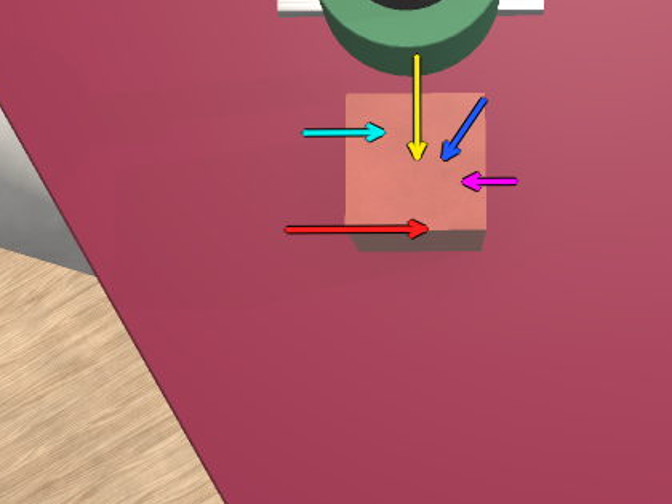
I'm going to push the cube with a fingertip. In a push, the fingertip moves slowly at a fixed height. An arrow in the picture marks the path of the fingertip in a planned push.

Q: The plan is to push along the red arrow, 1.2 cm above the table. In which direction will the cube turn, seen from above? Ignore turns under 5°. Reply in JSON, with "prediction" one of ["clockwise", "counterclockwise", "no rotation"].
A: {"prediction": "counterclockwise"}
